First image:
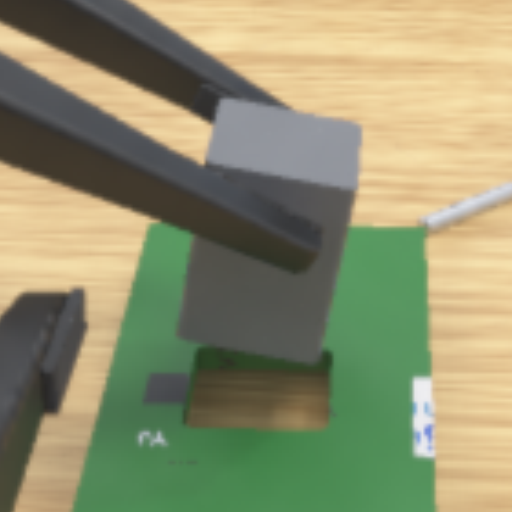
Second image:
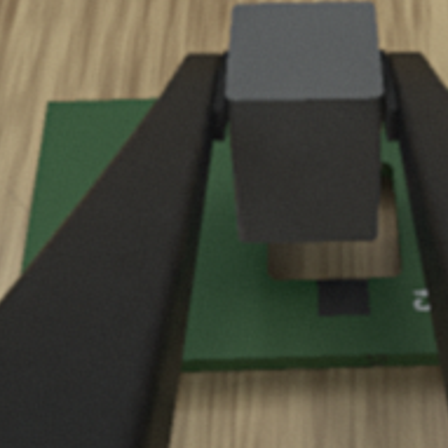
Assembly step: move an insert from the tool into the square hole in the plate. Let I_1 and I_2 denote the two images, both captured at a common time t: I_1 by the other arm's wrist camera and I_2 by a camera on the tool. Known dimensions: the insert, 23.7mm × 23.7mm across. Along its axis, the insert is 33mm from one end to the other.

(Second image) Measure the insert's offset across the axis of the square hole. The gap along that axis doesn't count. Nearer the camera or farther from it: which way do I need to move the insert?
Farther from it.
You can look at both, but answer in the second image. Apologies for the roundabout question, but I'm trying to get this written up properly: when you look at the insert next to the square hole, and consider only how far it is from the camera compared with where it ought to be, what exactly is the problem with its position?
It's too close to the camera
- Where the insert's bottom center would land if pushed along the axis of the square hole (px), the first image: (255, 371)
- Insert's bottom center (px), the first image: (253, 313)
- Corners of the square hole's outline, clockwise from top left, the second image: (267, 165), (393, 161), (403, 276), (267, 280)
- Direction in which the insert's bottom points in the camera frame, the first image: [-0.17, 0.84, 0.51]
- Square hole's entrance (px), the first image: (259, 386)
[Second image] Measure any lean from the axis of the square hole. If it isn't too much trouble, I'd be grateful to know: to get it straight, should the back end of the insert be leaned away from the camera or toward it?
Toward
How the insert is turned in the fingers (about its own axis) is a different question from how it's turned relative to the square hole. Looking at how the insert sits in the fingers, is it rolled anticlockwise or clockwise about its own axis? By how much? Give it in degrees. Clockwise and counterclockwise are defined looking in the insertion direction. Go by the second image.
0°
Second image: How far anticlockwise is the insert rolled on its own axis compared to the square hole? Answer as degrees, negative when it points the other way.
-1
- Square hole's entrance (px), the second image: (332, 218)
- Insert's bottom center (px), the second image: (307, 189)
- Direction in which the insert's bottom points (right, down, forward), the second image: [0.03, 0.78, 0.63]
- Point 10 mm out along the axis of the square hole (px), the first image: (257, 337)
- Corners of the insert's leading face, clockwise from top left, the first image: (192, 264), (326, 289), (318, 365), (174, 338)
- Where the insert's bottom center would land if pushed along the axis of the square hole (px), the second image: (309, 224)
